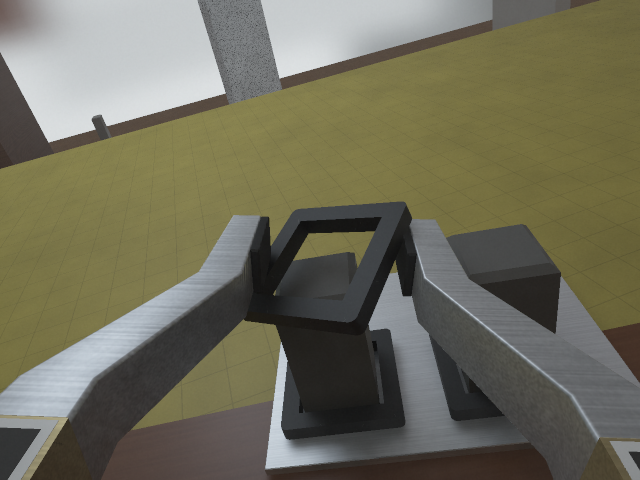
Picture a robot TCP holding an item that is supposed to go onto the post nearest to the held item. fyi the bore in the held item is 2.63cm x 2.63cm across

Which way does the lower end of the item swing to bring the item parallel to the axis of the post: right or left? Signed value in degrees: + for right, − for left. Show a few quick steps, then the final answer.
Lower end at (327, 268)
10 mm back along its center line: (309, 242)
If it were straight, that would be at (319, 236)
The difference has a component of 11.0 px left
At about 4.06 px/mm, that's 11.0 / 4.06 = 2.7 mm
Its back end leans asin(2.7 / 10) = 16° that way, so its lower end points right
Answer: -16

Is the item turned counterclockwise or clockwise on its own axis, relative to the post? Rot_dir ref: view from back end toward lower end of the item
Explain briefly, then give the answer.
Across its lower end, its midline runs from (296, 328) to (353, 218)
Matched to the post, that would run from (330, 324) to (324, 225)
So it's rolled about 29° clockwise
Answer: Clockwise

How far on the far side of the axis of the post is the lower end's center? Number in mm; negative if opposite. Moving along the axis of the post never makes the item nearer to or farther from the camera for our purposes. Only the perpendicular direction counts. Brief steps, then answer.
Lower end at (327, 268), post at (314, 276)
Gap along the axis ≈ 7.2 mm
Pushed straight on, it lands at (332, 290)
Its miss has a component of 18.1 px to the near side
Scale that way ≈ 2.16 px/mm
Offset = 18.1 / 2.16 = 8.4 mm
Answer: -8.4

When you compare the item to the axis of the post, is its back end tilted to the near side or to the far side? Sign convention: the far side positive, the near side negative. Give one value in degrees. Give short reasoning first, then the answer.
Lower end at (327, 268)
10 mm back along its center line: (309, 242)
If it were straight, that would be at (319, 236)
The difference has a component of 1.9 px to the near side
At about 2.06 px/mm, that's 1.9 / 2.06 = 0.9 mm
Its back end leans asin(0.9 / 10) = 5° that way, so its lower end points to the far side
Answer: -5

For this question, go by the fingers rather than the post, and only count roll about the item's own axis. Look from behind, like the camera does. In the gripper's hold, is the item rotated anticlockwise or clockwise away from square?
It's rotated clockwise by 24 degrees.

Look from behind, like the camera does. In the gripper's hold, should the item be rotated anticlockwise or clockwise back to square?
It should be rotated anticlockwise by 24 degrees.
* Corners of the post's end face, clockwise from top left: (284, 262), (347, 251), (349, 292), (278, 303)
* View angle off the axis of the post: 55°
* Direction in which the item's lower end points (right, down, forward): [0.44, 0.69, 0.57]
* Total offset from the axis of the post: 9.2 mm
